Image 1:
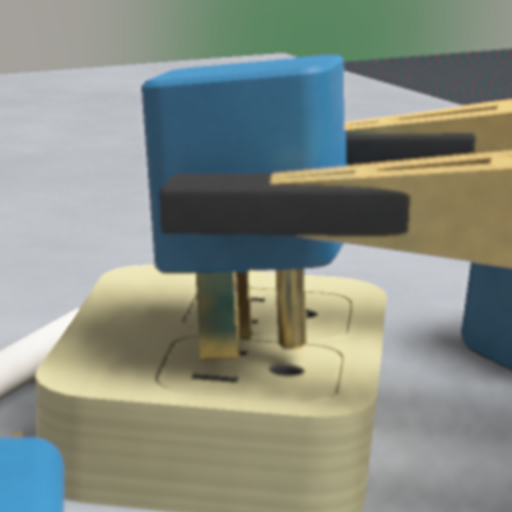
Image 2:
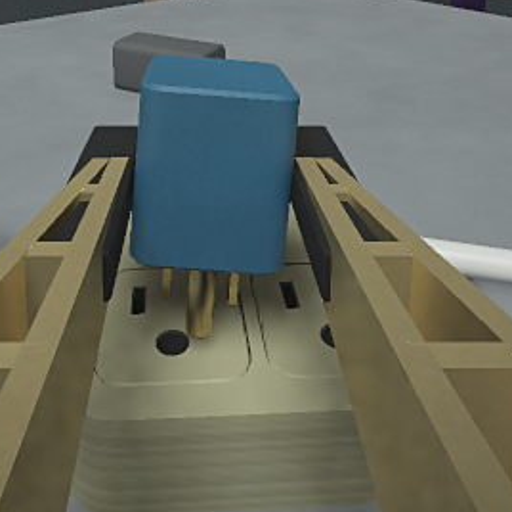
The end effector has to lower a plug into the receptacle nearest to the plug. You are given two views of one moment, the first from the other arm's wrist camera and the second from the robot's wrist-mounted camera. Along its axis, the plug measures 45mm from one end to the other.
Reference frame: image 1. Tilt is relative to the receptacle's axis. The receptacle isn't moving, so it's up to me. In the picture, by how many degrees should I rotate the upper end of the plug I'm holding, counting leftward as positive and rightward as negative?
-7°

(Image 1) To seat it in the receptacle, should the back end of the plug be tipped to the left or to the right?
right

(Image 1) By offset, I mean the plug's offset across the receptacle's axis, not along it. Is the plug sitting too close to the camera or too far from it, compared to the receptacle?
Too far

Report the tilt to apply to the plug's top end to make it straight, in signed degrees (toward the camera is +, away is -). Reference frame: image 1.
+5°

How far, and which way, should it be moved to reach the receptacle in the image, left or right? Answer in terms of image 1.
0.8 mm left

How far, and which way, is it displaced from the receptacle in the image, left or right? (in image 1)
0.8 mm right

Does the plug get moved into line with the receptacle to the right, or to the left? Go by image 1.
left
